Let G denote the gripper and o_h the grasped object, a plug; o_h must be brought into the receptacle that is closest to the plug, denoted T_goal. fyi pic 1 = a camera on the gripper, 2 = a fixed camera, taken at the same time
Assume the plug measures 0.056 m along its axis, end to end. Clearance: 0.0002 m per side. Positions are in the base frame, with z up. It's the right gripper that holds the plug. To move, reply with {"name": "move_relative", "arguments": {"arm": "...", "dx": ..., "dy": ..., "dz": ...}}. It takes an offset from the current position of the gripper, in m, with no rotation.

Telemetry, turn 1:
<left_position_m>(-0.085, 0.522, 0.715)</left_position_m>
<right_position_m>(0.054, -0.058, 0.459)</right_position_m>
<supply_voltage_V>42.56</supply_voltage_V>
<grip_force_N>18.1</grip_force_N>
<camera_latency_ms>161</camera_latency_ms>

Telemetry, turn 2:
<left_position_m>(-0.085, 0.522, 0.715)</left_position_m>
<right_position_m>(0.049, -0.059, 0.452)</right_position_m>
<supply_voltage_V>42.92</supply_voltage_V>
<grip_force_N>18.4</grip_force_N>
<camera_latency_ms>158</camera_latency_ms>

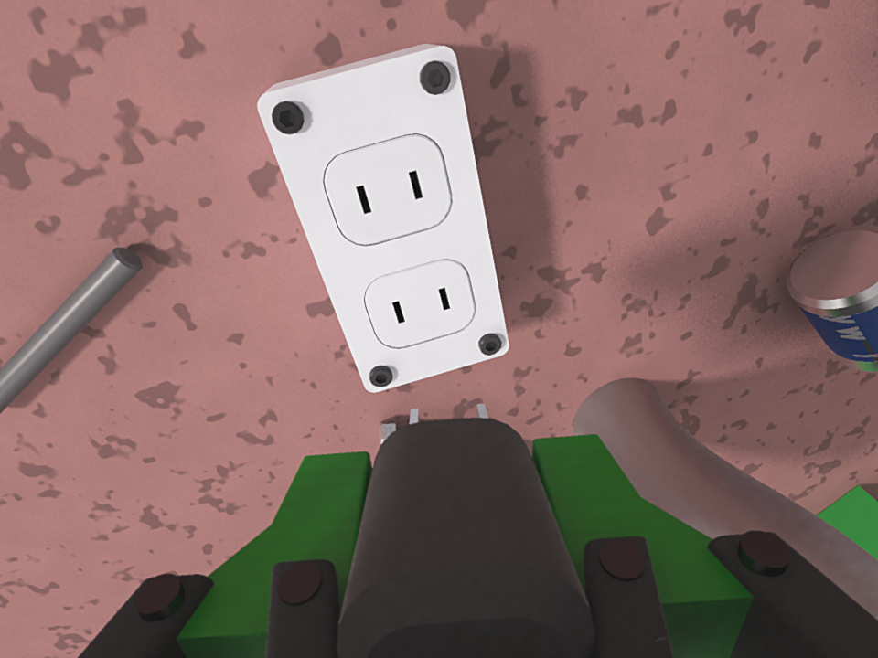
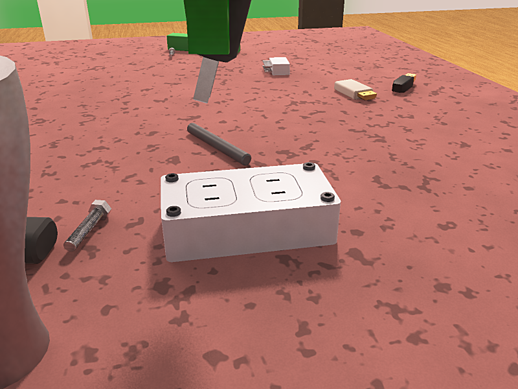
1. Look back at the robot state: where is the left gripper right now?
(-0.085, 0.522, 0.715)
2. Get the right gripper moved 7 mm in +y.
{"name": "move_relative", "arguments": {"arm": "right", "dx": 0.000, "dy": 0.007, "dz": 0.000}}
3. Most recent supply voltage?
42.92 V
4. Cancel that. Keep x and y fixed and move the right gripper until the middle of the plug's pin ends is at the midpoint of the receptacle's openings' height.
{"name": "move_relative", "arguments": {"arm": "right", "dx": 0.000, "dy": 0.000, "dz": -0.045}}
